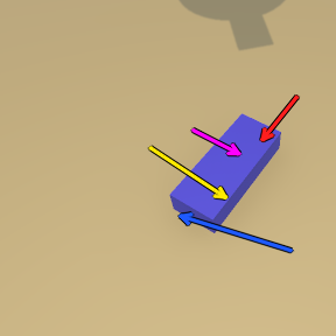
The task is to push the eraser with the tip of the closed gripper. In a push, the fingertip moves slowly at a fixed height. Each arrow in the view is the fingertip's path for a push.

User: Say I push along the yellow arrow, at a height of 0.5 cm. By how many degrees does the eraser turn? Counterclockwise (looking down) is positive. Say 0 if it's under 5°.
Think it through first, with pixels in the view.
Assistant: The push goes from (150, 148) to (225, 197).
In the view, it goes mostly right.
The center of mass is at (229, 169).
The push's line passes below the center of mass.
Pushing right, below the center of mass, turns it counterclockwise.
Answer: 37
